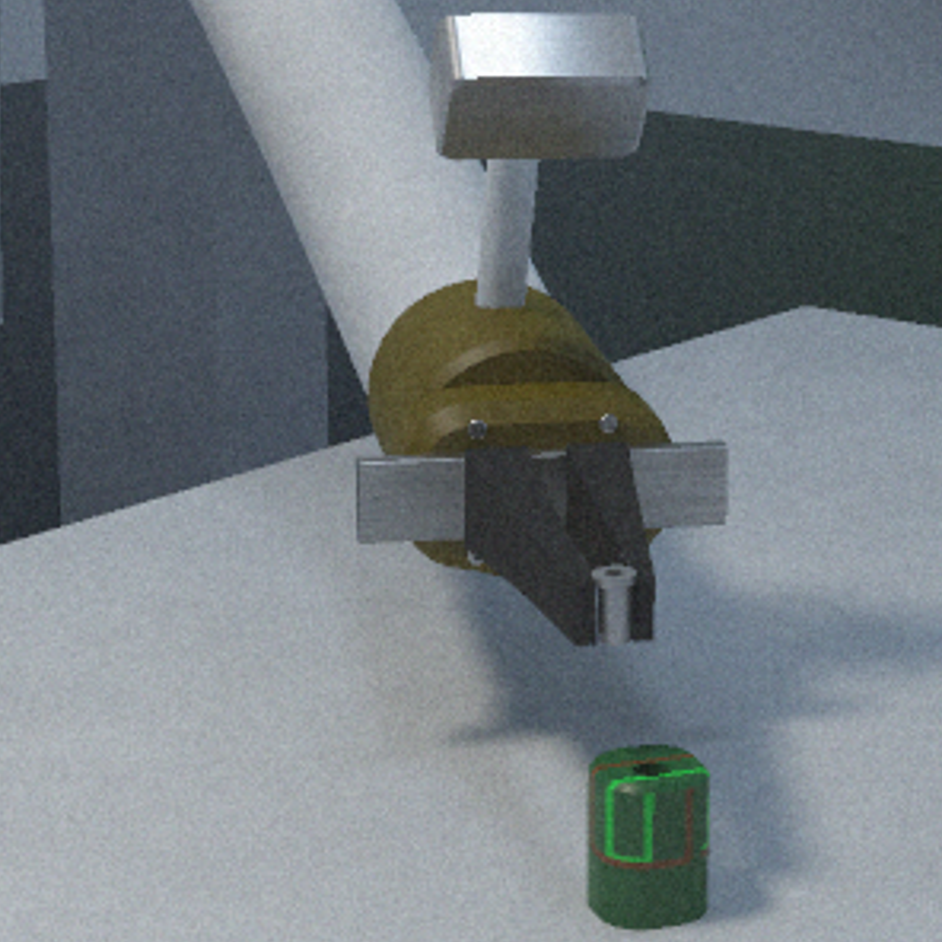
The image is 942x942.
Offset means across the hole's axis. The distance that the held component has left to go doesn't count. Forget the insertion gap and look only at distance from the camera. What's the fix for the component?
Move it toward the camera.
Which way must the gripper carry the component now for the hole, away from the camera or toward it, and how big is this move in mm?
Toward the camera, 10.6 mm.
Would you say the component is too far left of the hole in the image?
Yes
